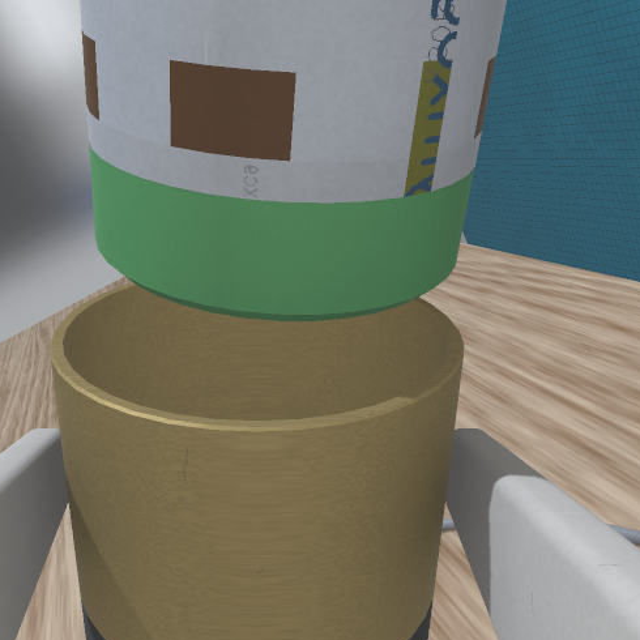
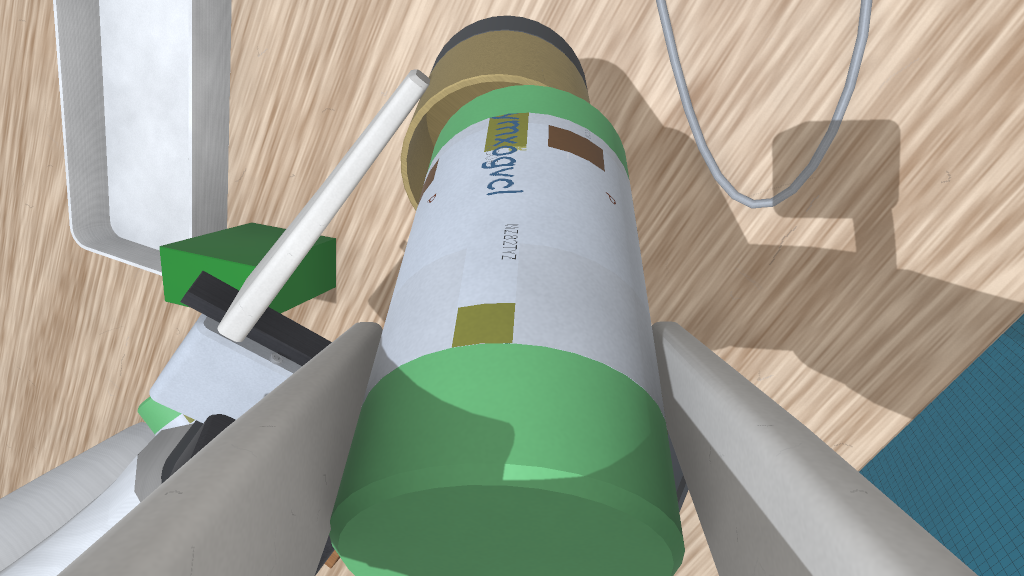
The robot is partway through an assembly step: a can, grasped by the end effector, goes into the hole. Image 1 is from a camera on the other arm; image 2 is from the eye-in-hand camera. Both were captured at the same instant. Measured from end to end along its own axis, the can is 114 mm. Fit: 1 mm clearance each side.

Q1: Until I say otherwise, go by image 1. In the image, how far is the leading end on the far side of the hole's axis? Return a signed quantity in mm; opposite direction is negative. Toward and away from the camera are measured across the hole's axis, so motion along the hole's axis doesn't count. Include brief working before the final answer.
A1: Image 1: leading end at (275, 245), hole at (257, 328)
Image 2: leading end at (529, 173), hole at (500, 175)
Let g be the gap along the axis, d the offset away from image 1's camera, and s the offset to the right in image 1
s ≈ 2.9 mm
In image 1 it looks 13.4 mm out along the axis: 0.92 g + 0.38 d = 13.4
In image 2 it looks -1.2 mm out along the axis: 0.46 g - 0.72 d + 0.51 s = -1.2
Solving: g = 10.3 mm, d = 10.3 mm
=> +10.3

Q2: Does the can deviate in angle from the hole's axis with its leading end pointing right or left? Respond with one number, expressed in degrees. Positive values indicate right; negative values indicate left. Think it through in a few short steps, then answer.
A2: Leading end at (275, 245)
30 mm back along its center line: (288, 48)
If it were straight, that would be at (278, 45)
The difference has a component of 9.9 px right
At about 6.92 px/mm, that's 9.9 / 6.92 = 1.4 mm
Its tail end leans asin(1.4 / 30) = 3° that way, so its leading end points left
=> -3

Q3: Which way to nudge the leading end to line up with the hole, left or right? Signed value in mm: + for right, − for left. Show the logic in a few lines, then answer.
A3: Leading end at (275, 245), hole at (257, 328)
Gap along the axis ≈ 10.3 mm
Pushed straight in, it lands at (275, 304)
Its miss has a component of 18.1 px right
Scale that way ≈ 6.15 px/mm
Offset = 18.1 / 6.15 = 2.9 mm
=> -2.9

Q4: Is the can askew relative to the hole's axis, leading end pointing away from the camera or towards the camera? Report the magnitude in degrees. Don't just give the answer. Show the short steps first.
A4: If it were straight, the can would be seen about 73° from end-on
It's seen about 68° from end-on
Its tail end leans 73 - 68 = 5° towards the camera, so its leading end points away from the camera
=> 5 deg away
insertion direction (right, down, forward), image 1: [0.00, 0.90, 0.44]
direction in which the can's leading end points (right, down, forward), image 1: [-0.05, 0.85, 0.52]
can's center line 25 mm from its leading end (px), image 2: (525, 225)
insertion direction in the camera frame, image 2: [0.02, -0.62, 0.79]
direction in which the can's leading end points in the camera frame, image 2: [0.05, -0.69, 0.72]
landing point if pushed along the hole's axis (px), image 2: (529, 158)

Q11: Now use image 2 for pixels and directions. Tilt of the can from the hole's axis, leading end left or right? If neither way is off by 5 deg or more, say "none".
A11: none

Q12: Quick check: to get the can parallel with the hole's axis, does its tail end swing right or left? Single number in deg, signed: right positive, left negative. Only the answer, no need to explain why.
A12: +1
